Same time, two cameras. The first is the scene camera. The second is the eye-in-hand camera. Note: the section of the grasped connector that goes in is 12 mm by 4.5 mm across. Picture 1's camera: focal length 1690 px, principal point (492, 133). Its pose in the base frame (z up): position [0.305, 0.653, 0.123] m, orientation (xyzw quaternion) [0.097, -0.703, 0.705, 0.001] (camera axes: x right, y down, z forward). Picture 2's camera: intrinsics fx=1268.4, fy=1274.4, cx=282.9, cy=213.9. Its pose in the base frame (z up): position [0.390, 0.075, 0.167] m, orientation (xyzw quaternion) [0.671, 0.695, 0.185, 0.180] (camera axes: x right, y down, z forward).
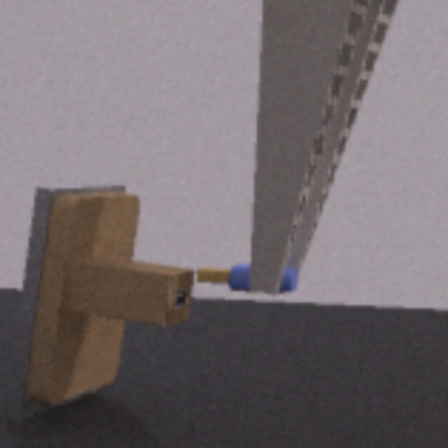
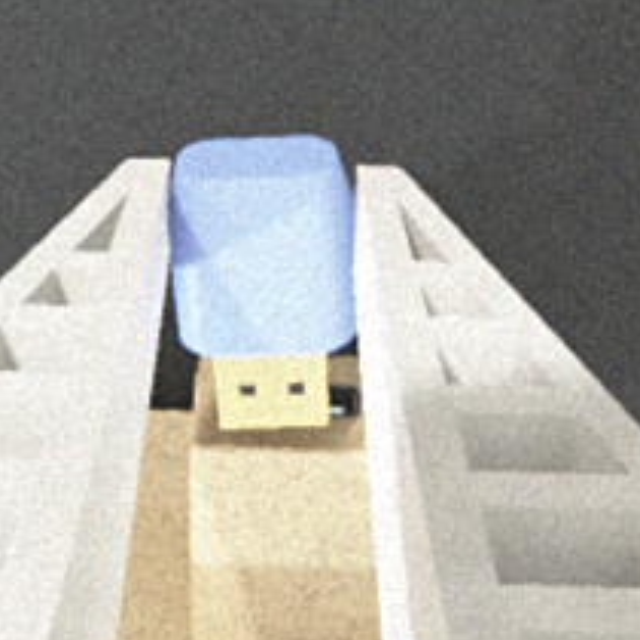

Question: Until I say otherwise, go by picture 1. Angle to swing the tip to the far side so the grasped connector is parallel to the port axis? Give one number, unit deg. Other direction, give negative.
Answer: 4.3
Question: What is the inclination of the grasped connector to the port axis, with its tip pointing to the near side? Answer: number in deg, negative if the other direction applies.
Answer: 4.3
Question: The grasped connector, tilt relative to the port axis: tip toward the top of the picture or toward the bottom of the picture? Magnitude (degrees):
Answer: 4.6 degrees down
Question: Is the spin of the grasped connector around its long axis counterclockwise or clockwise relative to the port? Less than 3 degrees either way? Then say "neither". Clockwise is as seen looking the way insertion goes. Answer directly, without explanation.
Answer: neither
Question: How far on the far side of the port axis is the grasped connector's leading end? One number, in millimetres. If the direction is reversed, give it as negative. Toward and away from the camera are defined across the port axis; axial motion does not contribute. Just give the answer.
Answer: 2.3
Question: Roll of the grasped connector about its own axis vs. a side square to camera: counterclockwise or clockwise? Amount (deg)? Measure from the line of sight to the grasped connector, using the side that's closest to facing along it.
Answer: Unclear from this view: probably between 5.0 degrees clockwise and 35.0 degrees counterclockwise. I'd look again from closer, or from another side.
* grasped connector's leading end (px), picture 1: (200, 274)
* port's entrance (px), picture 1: (180, 297)
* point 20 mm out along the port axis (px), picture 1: (235, 306)
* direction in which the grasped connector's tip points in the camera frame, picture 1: [-1.00, -0.07, 0.05]
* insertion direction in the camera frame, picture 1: [-0.98, -0.14, 0.14]
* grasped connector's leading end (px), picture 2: (274, 414)
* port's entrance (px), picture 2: (302, 399)
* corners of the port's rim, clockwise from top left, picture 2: (251, 385), (353, 388), (355, 414), (250, 411)
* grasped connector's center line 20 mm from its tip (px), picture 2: (264, 269)
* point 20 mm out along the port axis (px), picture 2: (310, 257)
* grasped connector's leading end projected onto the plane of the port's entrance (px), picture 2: (273, 447)
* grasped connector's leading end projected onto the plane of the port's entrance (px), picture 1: (187, 272)
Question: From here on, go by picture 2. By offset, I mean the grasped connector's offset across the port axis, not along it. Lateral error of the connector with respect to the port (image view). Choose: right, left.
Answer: Left
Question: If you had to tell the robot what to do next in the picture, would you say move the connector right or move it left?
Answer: I'd say move it right.
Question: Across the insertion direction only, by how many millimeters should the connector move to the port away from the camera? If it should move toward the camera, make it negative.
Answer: +8.9 mm
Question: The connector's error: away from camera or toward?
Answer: Toward the camera.
